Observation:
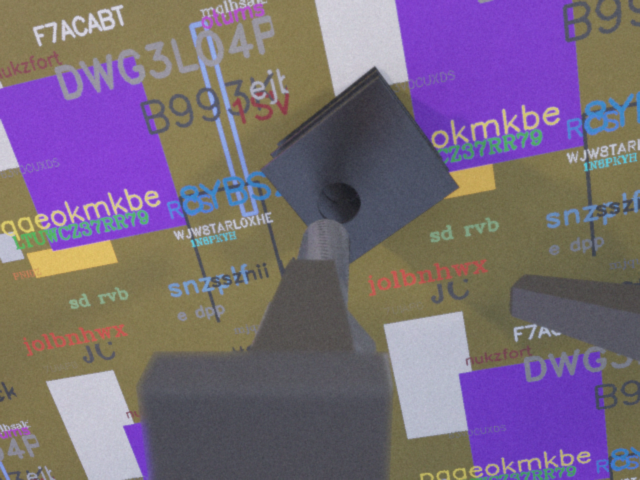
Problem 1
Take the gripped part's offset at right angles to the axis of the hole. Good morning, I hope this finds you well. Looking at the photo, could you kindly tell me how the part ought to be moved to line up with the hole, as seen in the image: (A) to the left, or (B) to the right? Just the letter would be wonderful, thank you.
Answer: B
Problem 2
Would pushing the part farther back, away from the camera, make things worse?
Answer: Yes
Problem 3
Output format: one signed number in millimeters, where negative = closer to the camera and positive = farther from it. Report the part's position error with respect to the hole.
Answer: 4
